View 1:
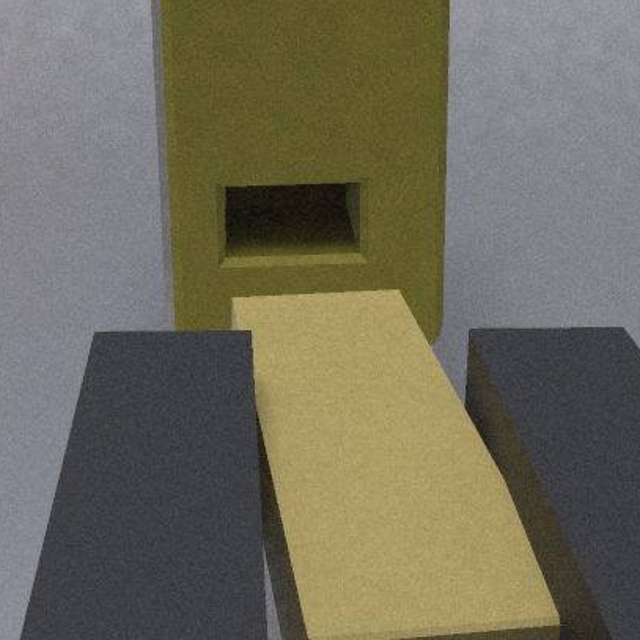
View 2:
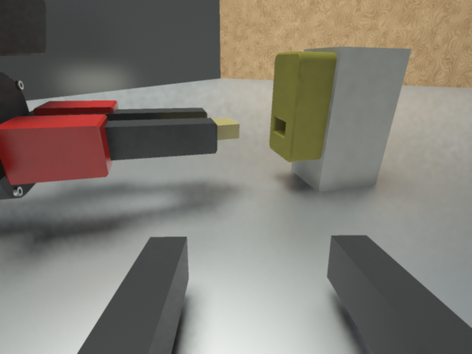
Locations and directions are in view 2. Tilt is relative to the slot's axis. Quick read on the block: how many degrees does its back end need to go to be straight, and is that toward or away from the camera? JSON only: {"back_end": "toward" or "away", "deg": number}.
{"back_end": "away", "deg": 5.1}

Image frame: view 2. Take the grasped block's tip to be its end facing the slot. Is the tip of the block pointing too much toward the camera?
No

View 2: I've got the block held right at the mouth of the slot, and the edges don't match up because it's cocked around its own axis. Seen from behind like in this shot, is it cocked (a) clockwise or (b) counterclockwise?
a

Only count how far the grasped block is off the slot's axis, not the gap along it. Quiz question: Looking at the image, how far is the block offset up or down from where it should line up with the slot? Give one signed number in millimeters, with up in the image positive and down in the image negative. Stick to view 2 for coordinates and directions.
+1.0 mm
